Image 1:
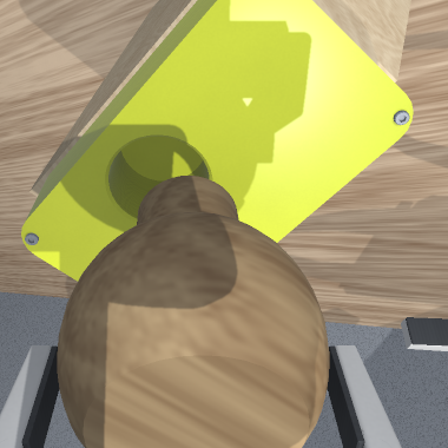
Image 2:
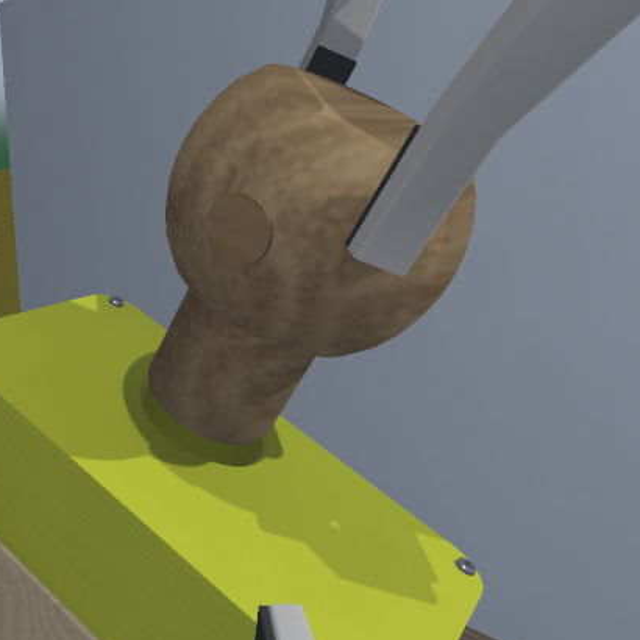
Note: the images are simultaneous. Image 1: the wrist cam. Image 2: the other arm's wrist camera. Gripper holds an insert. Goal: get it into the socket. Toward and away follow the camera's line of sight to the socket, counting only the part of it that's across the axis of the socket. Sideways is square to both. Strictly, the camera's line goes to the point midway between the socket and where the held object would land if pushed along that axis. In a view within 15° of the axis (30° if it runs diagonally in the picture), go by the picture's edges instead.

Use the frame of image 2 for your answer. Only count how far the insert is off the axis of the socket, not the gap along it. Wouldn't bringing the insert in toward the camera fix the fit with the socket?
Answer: No

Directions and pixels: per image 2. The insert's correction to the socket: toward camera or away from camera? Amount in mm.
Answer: Away from camera, 10.6 mm.

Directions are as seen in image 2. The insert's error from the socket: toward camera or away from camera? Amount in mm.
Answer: Toward camera, 10.6 mm.

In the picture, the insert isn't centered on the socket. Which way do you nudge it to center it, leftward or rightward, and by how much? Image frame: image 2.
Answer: Rightward, 1.3 mm

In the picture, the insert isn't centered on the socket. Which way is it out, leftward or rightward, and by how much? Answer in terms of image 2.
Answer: Leftward, 1.3 mm

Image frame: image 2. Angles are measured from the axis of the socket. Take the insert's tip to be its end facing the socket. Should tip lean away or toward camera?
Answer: toward

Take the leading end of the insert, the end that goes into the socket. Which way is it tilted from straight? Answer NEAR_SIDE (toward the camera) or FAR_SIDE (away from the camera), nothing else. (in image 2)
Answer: FAR_SIDE

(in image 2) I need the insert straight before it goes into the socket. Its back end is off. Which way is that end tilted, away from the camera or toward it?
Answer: Toward the camera.
